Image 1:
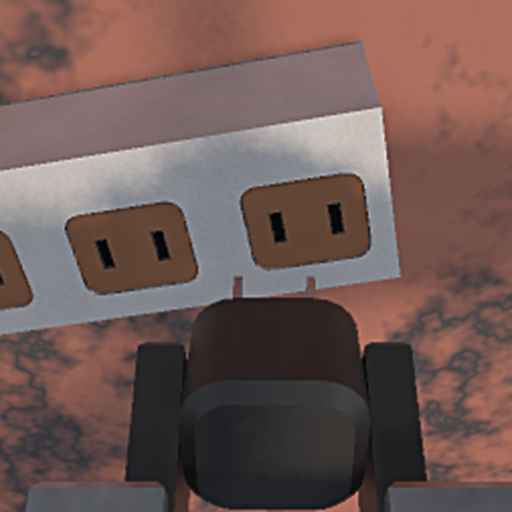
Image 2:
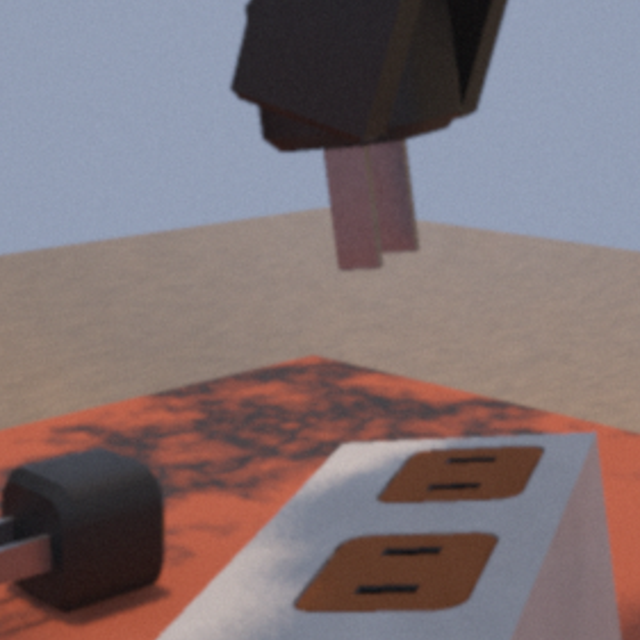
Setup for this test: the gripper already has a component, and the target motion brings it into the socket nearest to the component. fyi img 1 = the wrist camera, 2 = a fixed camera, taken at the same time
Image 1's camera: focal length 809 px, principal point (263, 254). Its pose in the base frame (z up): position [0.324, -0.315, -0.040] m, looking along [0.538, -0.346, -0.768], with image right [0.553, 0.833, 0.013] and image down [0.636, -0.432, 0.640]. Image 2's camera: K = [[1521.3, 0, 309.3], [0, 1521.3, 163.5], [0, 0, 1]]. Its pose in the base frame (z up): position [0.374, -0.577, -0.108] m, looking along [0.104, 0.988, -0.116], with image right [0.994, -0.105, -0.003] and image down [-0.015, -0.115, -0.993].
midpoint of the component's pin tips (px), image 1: (274, 289)
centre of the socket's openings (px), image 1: (306, 223)
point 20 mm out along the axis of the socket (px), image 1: (310, 274)
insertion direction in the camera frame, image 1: [0.01, -0.53, 0.85]
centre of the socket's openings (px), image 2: (462, 472)
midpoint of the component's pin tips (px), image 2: (380, 261)
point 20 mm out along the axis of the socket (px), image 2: (446, 339)
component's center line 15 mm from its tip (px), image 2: (366, 157)
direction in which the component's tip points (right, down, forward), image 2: [0.13, 0.99, 0.08]
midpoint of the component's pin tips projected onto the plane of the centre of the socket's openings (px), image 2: (409, 487)
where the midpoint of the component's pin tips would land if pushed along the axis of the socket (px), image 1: (274, 200)
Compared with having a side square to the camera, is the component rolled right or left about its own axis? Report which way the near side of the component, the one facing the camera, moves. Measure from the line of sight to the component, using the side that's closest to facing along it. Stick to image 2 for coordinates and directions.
left
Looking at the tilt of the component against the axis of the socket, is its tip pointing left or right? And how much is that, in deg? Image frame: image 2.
0.0°
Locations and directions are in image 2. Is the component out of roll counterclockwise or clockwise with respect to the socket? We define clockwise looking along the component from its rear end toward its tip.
clockwise
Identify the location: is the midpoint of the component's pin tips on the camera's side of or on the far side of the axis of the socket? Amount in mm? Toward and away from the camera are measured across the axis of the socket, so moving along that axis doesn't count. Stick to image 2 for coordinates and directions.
camera's side, 4 mm
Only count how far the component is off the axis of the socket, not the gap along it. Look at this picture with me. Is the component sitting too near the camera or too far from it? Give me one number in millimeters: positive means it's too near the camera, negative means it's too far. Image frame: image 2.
+4 mm
